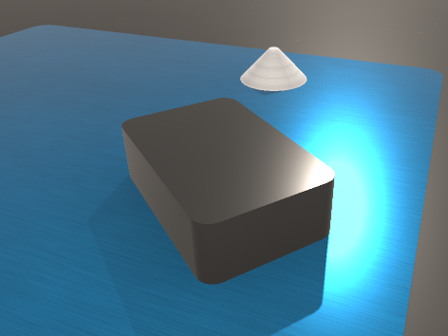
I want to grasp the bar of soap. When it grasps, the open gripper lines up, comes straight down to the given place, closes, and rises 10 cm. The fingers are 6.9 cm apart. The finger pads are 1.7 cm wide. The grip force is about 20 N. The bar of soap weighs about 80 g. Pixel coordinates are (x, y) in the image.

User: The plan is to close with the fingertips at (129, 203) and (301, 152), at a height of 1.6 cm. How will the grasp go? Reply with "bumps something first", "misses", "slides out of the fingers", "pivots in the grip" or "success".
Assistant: success
